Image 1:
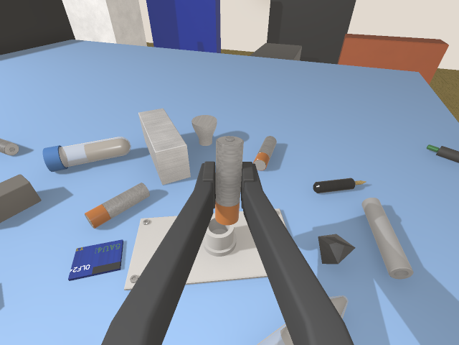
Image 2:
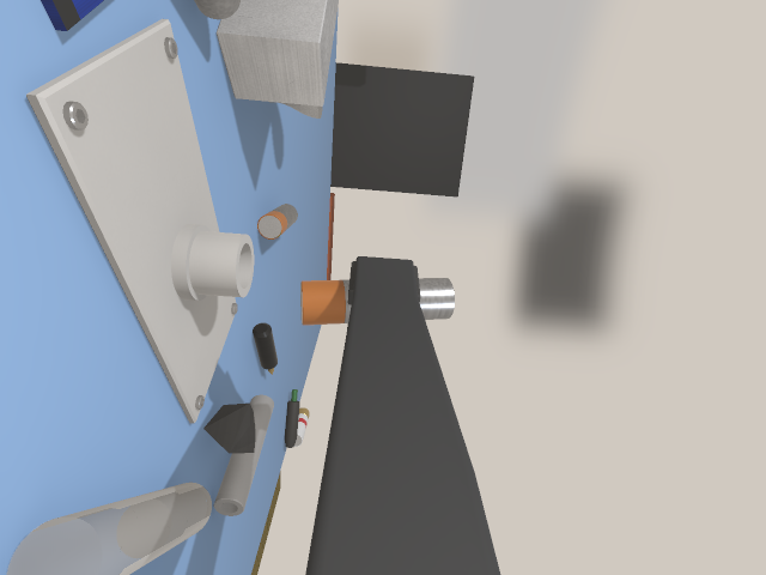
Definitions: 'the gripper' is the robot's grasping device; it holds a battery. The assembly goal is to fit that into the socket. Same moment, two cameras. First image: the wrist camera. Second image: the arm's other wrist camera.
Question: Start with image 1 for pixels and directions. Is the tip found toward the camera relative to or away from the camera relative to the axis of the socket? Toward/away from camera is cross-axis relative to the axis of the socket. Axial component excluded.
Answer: toward

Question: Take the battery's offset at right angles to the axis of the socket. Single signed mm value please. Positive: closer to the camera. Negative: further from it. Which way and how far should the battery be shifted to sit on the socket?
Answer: -10.5

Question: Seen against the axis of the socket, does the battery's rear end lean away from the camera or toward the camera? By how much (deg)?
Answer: away, 11 degrees

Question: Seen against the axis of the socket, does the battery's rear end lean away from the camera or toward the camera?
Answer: away

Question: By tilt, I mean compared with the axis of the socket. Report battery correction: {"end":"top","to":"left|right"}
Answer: {"end":"top","to":"left"}

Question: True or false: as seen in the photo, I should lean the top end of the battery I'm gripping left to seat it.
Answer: True
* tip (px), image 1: [226, 218]
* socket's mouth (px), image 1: [219, 225]
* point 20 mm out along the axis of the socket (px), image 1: [218, 205]
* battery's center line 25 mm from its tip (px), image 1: [228, 182]
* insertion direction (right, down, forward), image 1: [0.00, 0.78, 0.62]
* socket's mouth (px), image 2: [245, 266]
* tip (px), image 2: [301, 303]
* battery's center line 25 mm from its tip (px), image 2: [377, 300]
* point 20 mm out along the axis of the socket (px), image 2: [306, 270]
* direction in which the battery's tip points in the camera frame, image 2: [-0.98, 0.03, -0.22]
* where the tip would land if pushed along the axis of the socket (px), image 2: [239, 298]
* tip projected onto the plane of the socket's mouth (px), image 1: [226, 237]
